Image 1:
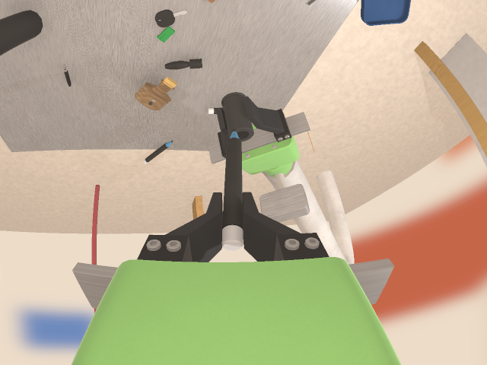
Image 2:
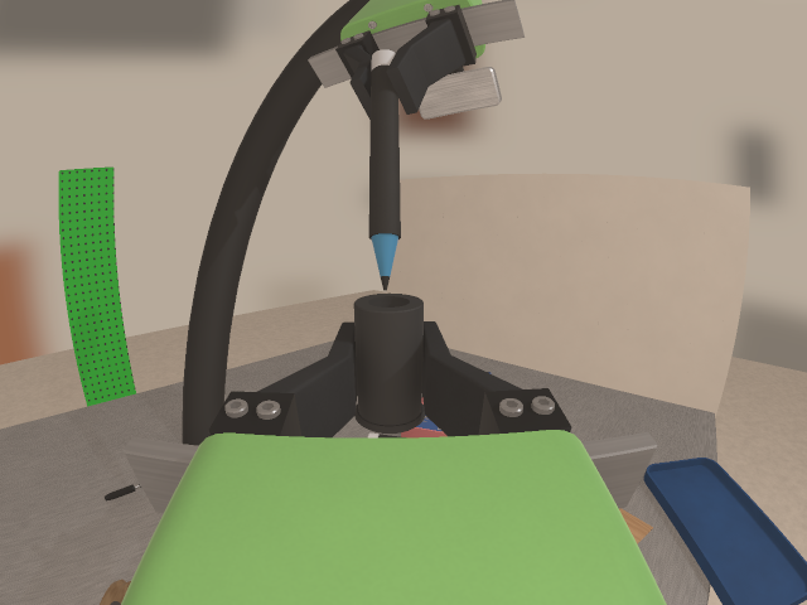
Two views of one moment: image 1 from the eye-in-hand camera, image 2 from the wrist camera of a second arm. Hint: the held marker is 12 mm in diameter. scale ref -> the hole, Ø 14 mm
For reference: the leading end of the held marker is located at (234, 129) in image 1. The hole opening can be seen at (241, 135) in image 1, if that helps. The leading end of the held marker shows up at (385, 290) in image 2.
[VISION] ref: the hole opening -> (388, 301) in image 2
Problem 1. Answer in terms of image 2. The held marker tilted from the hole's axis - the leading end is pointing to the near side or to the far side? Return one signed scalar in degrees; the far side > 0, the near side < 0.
-23
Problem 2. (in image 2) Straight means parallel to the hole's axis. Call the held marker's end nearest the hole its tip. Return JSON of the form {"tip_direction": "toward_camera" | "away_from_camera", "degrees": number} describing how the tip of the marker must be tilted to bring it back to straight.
{"tip_direction": "away_from_camera", "degrees": 23}
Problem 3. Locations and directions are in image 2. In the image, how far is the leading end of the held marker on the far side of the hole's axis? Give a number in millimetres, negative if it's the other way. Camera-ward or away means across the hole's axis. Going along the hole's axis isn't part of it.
13.5
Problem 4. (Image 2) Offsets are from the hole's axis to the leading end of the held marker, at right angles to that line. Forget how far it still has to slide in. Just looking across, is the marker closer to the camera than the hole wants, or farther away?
farther away
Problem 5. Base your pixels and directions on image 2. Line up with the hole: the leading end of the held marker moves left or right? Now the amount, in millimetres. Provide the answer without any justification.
1.2 mm right
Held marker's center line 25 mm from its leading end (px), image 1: (234, 147)
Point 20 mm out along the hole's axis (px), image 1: (245, 154)
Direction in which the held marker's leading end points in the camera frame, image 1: [0.00, -0.75, 0.66]
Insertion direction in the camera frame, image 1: [-0.17, -0.93, 0.34]
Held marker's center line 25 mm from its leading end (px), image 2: (384, 225)
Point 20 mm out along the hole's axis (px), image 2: (388, 241)
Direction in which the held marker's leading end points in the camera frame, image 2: [0.01, 0.99, -0.11]
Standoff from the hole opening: 0.5 mm
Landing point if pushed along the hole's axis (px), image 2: (385, 291)
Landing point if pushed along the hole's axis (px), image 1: (234, 129)
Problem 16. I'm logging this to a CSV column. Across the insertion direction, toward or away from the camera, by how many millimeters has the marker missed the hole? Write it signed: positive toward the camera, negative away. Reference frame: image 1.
12.5
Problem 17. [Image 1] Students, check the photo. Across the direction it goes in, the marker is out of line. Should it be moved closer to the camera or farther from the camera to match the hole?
Farther
